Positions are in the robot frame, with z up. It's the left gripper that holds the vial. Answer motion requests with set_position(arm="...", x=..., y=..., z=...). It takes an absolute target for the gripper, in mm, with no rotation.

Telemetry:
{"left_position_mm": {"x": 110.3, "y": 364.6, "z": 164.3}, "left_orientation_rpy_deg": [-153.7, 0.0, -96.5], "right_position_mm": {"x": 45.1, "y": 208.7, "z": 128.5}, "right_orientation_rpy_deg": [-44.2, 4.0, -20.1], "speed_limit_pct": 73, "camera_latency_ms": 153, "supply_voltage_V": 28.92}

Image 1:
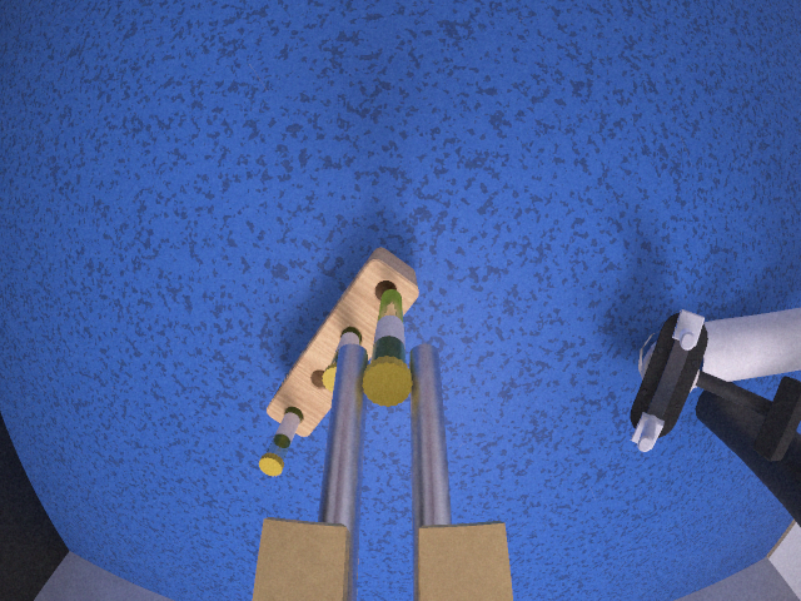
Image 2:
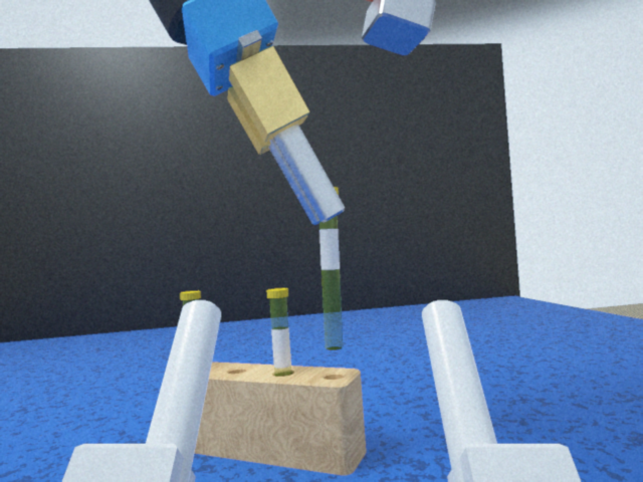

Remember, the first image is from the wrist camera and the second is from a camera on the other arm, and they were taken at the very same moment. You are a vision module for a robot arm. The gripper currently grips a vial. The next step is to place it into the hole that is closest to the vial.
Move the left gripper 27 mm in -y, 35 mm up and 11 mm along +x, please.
set_position(arm="left", x=121.3, y=337.6, z=199.3)

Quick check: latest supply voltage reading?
28.92 V
